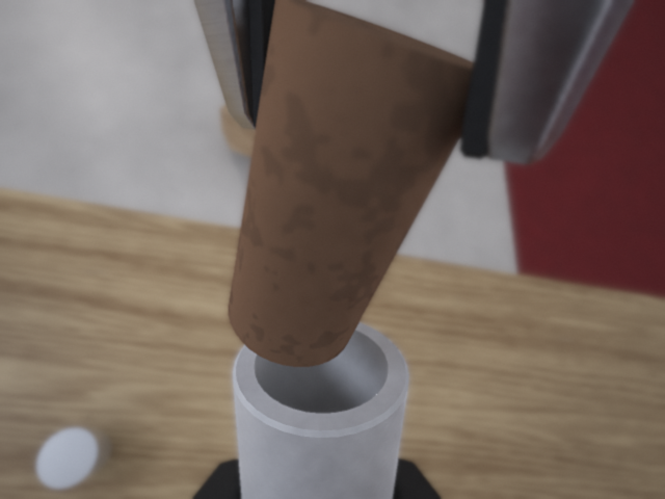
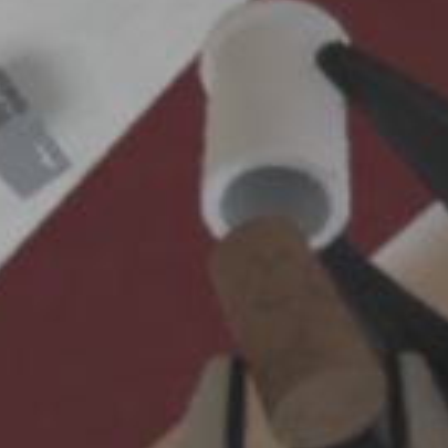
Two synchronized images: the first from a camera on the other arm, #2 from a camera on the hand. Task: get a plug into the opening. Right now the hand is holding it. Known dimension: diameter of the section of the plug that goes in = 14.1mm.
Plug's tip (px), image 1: (291, 313)
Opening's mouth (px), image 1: (321, 360)
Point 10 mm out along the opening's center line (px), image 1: (324, 281)
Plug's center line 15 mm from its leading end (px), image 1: (334, 190)
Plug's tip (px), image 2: (257, 254)
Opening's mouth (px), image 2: (275, 208)
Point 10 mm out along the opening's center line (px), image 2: (275, 263)
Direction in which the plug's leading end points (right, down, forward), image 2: [-0.35, -0.75, 0.56]
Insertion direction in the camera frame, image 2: [-0.02, -0.80, 0.59]
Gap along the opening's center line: 6 mm
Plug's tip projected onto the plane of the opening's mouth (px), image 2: (258, 221)
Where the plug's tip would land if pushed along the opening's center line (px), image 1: (291, 360)

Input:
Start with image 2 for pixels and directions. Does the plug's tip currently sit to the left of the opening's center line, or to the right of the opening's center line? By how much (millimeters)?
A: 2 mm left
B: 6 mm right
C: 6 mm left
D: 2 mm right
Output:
A

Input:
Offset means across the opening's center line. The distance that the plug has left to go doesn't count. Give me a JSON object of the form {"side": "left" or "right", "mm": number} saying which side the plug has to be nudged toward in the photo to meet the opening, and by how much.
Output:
{"side": "right", "mm": 2}

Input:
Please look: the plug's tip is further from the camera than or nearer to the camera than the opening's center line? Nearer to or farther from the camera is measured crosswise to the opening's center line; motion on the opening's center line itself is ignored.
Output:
Further

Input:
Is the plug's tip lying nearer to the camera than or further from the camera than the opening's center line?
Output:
Further

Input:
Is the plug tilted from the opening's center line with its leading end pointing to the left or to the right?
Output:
Left

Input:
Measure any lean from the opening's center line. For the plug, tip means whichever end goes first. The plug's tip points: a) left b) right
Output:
a

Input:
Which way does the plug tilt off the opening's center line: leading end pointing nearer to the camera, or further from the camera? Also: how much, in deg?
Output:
Further, 1°
